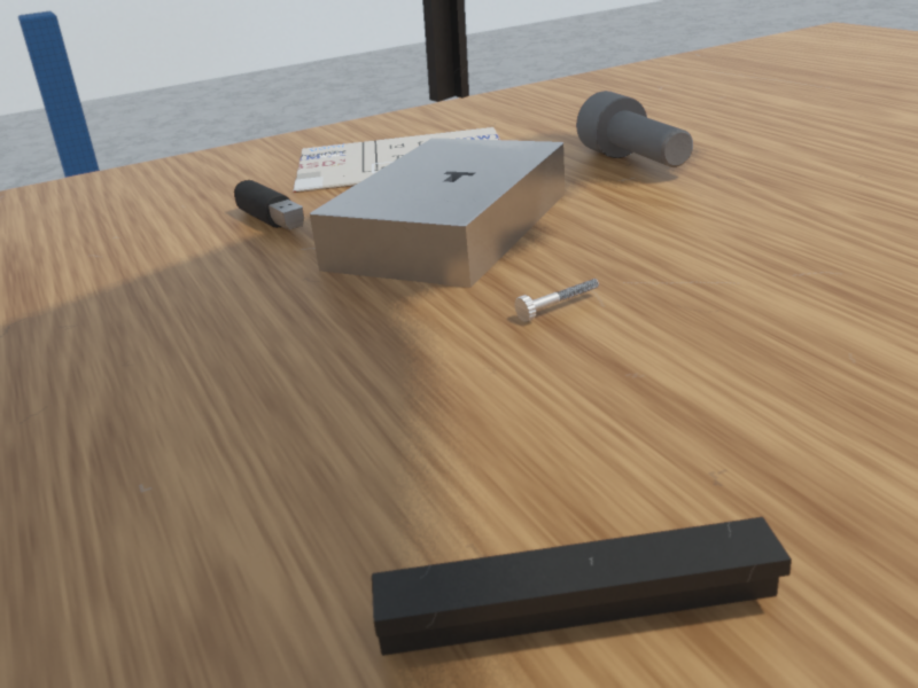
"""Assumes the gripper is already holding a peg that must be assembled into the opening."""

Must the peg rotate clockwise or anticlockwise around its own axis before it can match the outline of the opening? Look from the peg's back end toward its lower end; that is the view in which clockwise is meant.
Anticlockwise
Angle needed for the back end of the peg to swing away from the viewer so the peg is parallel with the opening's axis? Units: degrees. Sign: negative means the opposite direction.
4
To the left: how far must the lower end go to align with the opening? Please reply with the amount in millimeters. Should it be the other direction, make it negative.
-1
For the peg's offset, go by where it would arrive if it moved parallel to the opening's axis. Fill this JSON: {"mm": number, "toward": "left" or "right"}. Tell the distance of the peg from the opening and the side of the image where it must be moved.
{"mm": 1, "toward": "right"}
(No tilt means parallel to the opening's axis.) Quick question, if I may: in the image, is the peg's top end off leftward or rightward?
It is off 2° rightward.
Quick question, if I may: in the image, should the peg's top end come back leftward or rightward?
It should come back 2° leftward.
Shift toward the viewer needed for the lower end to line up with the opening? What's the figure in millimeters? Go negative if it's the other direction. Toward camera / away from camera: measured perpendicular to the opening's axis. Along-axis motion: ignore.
-1
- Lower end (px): [445, 97]
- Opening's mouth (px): [455, 176]
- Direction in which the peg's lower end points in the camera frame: [0.06, 0.85, 0.52]
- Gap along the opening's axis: 27 mm
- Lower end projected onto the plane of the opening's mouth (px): [453, 178]
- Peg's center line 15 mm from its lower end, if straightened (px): [441, 49]
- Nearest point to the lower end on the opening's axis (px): [447, 96]
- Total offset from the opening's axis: 1 mm
